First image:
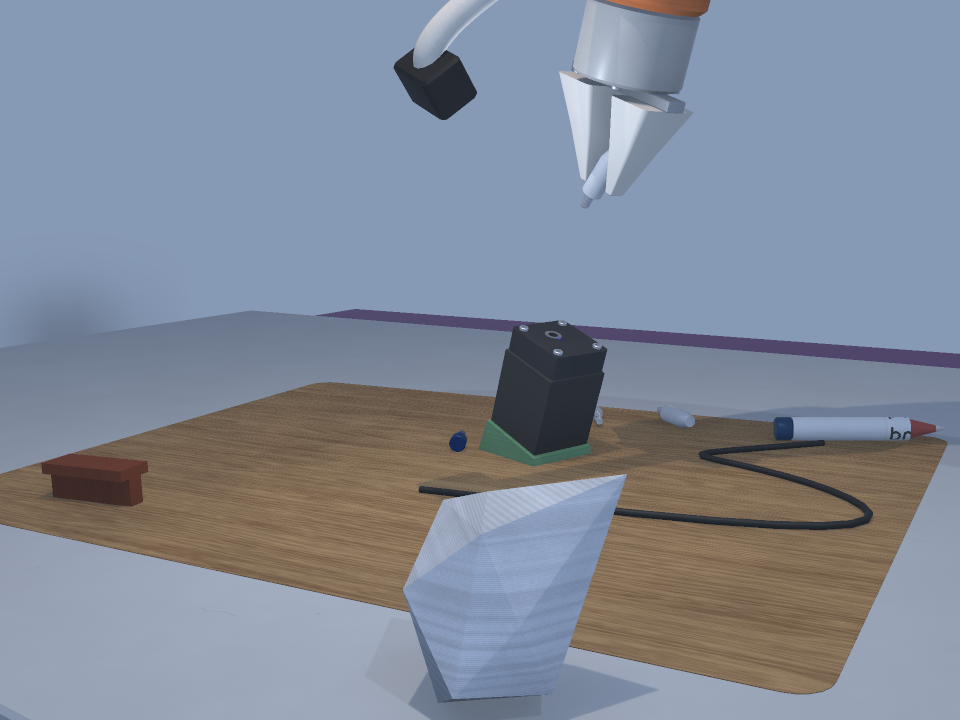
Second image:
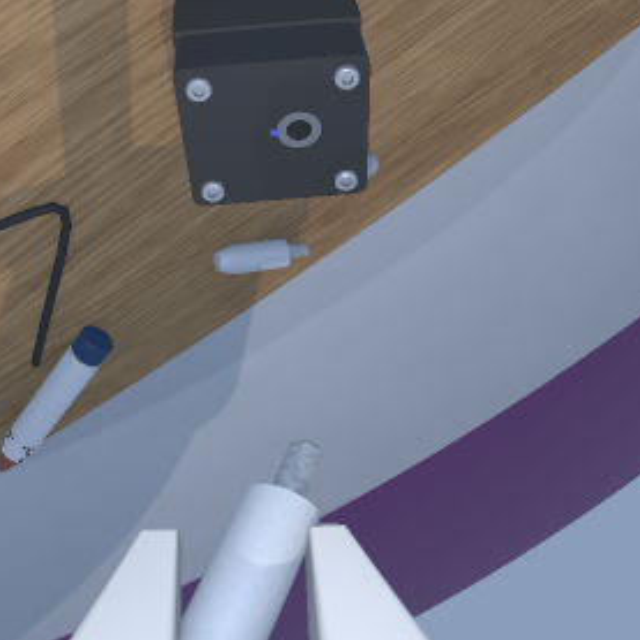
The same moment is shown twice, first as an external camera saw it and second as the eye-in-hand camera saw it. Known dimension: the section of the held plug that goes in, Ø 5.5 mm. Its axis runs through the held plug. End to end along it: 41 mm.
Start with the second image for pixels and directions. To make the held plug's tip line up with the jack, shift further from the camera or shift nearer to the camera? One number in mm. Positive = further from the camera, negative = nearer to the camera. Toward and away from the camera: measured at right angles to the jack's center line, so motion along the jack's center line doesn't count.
5.0
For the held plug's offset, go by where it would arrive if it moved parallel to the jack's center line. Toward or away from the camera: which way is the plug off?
Toward the camera
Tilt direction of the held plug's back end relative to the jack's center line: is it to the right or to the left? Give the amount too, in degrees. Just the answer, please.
left, 24.4 deg
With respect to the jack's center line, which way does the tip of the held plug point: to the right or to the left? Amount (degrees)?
right, 24.4 deg
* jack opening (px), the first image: (553, 334)
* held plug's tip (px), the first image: (583, 206)
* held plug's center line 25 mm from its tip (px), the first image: (603, 173)
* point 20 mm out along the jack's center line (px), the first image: (559, 305)
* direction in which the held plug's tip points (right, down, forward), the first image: [-0.37, 0.62, 0.69]
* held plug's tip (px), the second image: (307, 446)
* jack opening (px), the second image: (299, 130)
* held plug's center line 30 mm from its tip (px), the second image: (231, 614)
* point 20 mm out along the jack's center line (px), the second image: (307, 186)
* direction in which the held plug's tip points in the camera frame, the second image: [0.40, -0.60, 0.70]
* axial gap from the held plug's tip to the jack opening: 85.3 mm
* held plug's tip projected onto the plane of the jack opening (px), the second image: (273, 116)
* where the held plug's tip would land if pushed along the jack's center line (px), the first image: (553, 339)
